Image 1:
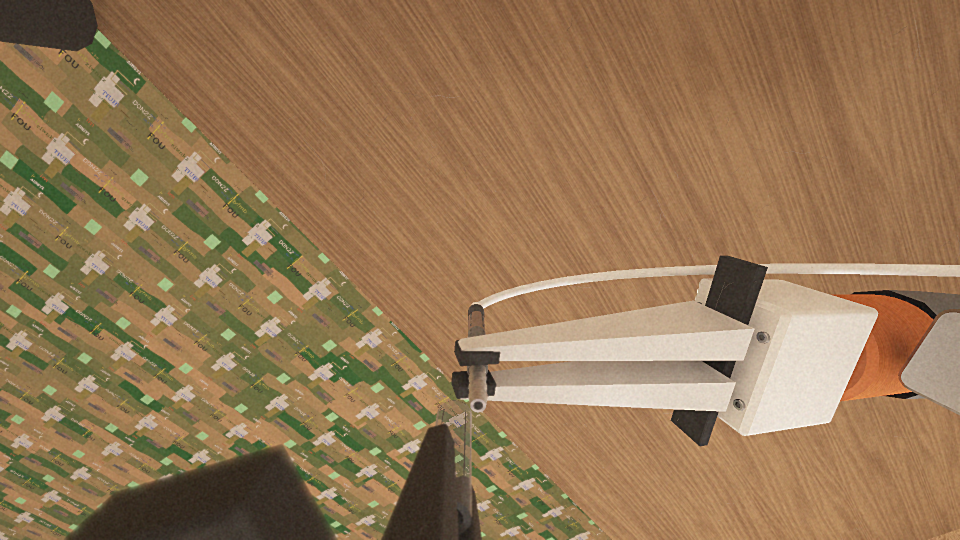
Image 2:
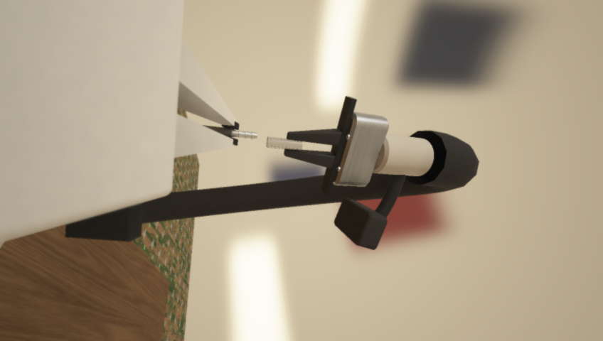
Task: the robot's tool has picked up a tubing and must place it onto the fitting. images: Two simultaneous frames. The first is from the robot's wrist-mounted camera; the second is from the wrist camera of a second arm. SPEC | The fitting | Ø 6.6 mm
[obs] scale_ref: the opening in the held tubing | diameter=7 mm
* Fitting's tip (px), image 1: (478, 405)
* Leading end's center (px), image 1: (454, 414)
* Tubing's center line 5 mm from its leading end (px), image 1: (453, 426)
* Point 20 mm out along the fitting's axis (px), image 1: (479, 452)
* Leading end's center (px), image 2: (267, 142)
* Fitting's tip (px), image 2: (257, 135)
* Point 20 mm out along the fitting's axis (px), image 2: (279, 138)
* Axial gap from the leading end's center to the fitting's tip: 10.1 mm
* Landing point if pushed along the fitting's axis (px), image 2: (256, 140)
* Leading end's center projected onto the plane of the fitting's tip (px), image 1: (455, 393)

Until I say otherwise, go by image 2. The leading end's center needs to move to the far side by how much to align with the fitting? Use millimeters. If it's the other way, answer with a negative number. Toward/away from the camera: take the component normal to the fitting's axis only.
-7.3

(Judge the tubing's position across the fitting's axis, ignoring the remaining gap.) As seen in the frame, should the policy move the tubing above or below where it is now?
Above

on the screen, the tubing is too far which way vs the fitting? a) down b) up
a
